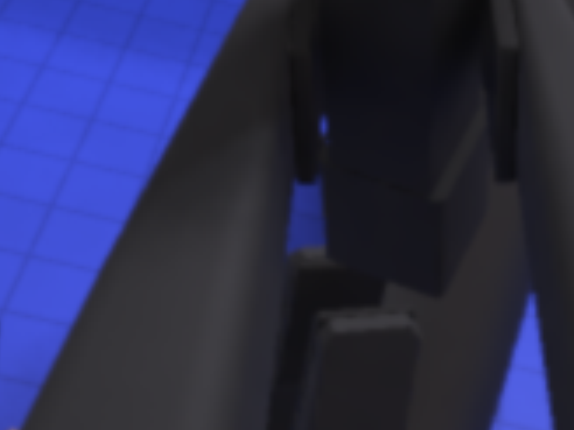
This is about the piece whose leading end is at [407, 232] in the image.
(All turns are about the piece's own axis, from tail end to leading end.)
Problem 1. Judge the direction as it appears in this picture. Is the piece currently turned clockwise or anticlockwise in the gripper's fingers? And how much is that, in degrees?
24° clockwise
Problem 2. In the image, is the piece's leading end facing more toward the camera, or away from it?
away
